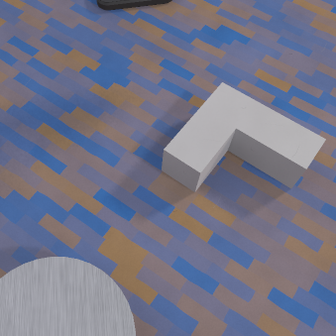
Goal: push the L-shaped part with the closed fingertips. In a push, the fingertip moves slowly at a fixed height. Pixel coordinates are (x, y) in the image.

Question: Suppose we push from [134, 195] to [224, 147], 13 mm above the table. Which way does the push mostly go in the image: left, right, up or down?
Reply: right

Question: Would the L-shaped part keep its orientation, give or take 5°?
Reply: Yes.
